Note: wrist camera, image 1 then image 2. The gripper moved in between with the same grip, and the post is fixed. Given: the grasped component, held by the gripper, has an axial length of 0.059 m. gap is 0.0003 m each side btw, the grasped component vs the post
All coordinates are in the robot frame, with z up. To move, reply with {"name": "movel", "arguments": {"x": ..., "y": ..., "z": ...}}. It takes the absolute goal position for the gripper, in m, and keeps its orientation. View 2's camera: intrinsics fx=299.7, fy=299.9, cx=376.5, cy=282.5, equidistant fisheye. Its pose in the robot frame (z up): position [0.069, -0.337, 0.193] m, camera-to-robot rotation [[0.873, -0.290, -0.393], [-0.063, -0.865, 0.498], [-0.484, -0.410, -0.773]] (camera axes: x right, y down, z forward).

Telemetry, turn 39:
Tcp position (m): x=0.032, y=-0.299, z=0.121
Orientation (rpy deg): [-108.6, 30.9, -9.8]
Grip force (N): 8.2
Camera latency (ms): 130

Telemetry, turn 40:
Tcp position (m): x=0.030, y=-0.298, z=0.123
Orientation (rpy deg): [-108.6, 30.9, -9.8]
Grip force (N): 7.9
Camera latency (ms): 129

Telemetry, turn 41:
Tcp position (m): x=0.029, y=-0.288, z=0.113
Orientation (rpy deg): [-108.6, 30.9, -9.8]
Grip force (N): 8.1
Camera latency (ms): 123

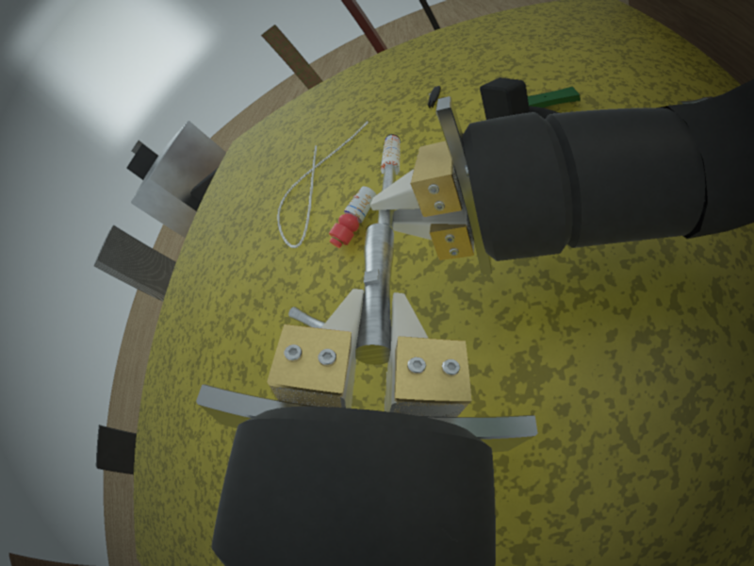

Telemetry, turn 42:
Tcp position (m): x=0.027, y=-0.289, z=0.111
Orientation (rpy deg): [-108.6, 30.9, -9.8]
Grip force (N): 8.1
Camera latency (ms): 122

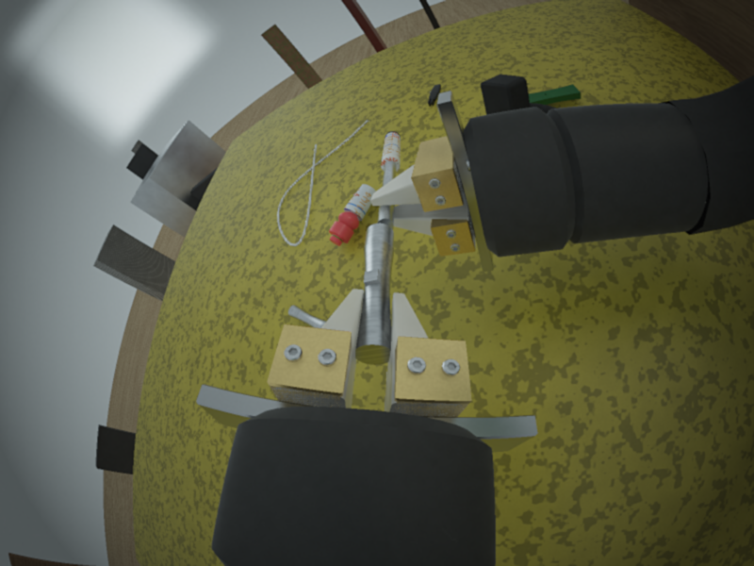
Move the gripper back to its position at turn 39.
{"name": "movel", "arguments": {"x": 0.032, "y": -0.299, "z": 0.121}}
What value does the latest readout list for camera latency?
122 ms
